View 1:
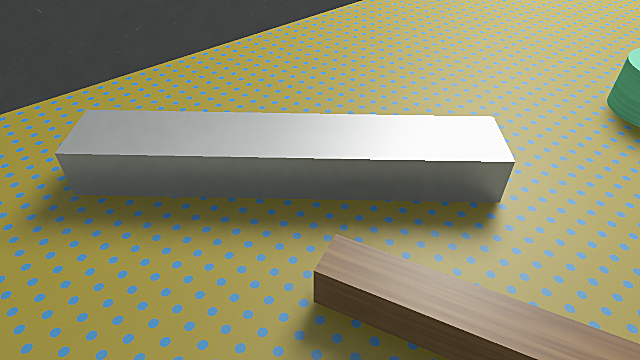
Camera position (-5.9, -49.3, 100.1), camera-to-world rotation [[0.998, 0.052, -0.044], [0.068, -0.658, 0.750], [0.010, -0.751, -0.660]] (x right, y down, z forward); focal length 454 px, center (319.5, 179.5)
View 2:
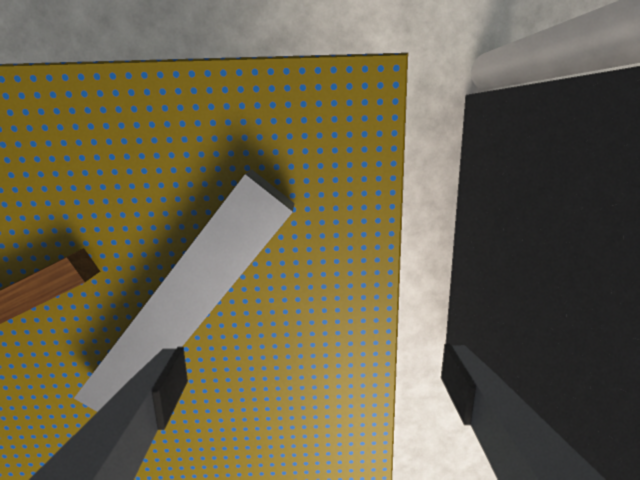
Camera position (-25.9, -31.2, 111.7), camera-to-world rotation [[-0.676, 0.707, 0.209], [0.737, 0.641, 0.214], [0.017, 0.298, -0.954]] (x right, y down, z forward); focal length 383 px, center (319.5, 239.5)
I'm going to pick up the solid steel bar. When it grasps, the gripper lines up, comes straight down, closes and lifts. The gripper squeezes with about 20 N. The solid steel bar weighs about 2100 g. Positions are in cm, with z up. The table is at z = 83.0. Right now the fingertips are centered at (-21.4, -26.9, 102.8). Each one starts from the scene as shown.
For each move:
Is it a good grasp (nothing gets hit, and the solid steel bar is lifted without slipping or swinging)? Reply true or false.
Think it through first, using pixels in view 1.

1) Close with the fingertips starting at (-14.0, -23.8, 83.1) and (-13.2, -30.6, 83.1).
Open fingertips: (223, 113) and (210, 181)
Their height above the table: 0.1 cm
Way in: a finger hits the solid steel bar at (212, 143).
Answer: false

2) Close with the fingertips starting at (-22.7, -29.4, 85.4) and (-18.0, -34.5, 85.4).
Open fingertips: (41, 127) and (81, 193)
Their height above the table: 2.4 cm
Way in: clear.
The fingers overlap it by 0.5 cm from their tips.
They meet a corner or a slope.
That's too steep for friction to hold.
Answer: false
